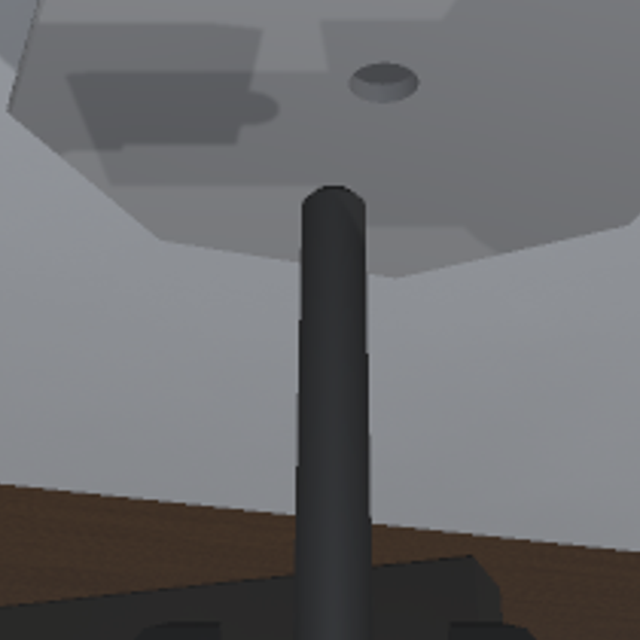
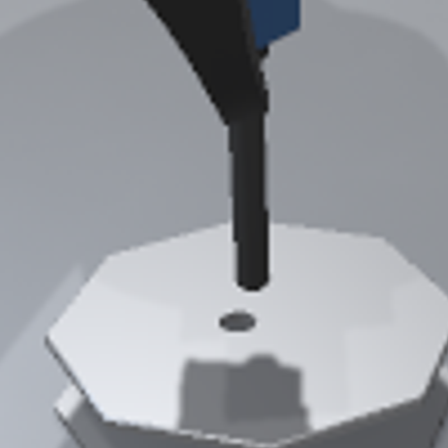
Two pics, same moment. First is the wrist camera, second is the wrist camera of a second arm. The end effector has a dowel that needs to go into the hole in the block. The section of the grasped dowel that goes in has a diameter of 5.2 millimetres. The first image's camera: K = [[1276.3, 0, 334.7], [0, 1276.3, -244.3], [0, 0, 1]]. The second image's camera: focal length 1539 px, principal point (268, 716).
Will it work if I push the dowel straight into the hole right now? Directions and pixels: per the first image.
No. Shift the dowel 4.4 mm to the right and 2.8 mm nearer to the camera. Then guide it straight in.
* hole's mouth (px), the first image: (383, 83)
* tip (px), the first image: (333, 196)
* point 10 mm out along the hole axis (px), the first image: (387, 189)
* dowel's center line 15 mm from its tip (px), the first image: (333, 382)
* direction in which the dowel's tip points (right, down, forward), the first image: [0.00, -0.67, 0.74]
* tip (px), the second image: (253, 285)
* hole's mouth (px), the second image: (237, 322)
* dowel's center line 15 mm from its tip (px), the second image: (249, 194)
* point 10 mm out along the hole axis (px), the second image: (234, 265)
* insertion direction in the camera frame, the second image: [0.03, 0.69, 0.72]
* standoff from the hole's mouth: 9.0 mm
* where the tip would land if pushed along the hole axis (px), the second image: (255, 336)
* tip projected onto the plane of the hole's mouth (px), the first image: (333, 101)
